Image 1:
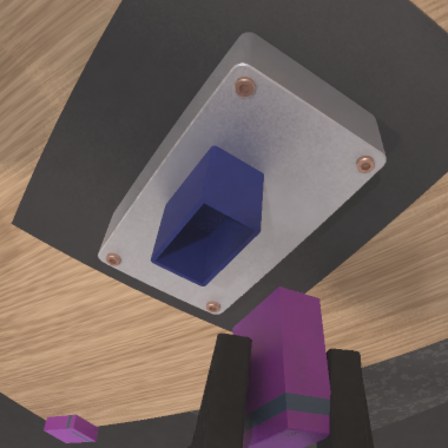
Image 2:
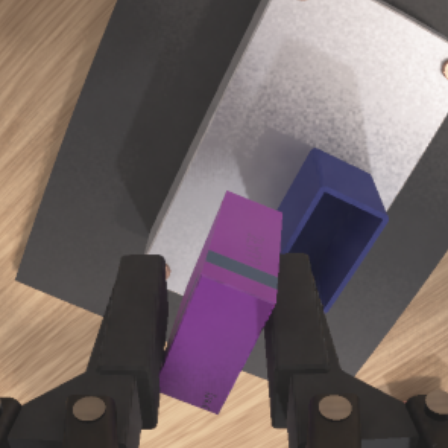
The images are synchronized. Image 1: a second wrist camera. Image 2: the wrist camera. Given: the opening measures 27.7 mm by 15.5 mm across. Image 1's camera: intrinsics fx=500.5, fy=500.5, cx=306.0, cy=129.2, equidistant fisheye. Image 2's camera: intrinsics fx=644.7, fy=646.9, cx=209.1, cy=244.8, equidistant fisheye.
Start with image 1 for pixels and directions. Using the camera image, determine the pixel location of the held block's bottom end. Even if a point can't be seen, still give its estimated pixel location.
(274, 313)
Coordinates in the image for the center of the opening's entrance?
(202, 246)
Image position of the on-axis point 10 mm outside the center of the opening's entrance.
(198, 275)
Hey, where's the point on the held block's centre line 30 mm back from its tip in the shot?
(280, 420)
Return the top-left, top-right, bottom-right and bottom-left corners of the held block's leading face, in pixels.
(232, 327), (279, 285), (319, 297), (270, 336)
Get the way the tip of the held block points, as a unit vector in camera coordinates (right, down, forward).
[-0.08, -0.63, 0.78]
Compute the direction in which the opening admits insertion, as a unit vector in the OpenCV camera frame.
[-0.03, -0.55, 0.84]
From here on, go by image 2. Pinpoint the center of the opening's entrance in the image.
(324, 253)
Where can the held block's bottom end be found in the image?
(232, 251)
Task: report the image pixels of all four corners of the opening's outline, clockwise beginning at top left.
(324, 191), (383, 219), (323, 309), (267, 286)
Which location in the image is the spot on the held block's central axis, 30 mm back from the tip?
(215, 328)
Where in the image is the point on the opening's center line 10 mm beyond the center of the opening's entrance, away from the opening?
(328, 277)
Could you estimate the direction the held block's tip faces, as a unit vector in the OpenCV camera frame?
[0.13, -0.42, 0.90]
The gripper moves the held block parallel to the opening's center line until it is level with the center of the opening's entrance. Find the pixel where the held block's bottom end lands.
(234, 222)
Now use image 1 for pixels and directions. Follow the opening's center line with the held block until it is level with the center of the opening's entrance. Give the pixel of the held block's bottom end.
(275, 276)
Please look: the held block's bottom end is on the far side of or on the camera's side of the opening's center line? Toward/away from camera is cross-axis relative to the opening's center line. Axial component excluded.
Far side
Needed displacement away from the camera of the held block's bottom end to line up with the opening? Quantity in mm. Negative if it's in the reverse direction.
-9
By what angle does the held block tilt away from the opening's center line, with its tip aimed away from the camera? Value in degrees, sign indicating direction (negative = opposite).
-5
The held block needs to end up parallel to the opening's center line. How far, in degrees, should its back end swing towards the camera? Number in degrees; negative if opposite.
+5
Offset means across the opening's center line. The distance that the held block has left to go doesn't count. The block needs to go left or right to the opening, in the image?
Left
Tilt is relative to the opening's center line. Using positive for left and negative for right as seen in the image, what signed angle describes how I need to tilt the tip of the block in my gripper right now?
-4°
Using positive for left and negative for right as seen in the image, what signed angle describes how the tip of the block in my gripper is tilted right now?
4°
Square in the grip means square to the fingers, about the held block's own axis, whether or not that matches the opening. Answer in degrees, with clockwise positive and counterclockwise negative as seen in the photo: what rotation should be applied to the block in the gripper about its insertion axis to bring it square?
-22°
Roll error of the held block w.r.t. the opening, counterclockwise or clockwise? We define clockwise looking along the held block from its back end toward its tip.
Counterclockwise
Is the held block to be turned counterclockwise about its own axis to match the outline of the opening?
No
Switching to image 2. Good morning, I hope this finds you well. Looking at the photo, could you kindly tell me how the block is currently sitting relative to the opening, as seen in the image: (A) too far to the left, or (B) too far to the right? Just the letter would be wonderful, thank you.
A
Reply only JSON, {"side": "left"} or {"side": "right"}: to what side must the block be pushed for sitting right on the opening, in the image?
{"side": "right"}
